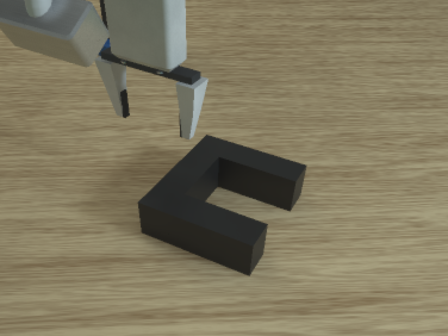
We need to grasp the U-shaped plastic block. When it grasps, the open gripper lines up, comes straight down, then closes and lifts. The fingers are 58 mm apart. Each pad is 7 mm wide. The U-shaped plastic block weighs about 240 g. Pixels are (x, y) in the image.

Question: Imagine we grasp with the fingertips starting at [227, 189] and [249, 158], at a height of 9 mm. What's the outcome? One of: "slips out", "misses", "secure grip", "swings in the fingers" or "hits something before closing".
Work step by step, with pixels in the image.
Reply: Way in: clear.
The fingers overlap it by 26 mm from their tips.
Width at the pads: 28 mm
Once gripped, the pads press on it head-on.
Weight: about 240 g
Center of mass: [217, 195], 47 mm horizontally from the middle of where it's gripped
The pads can hold that.
Answer: secure grip
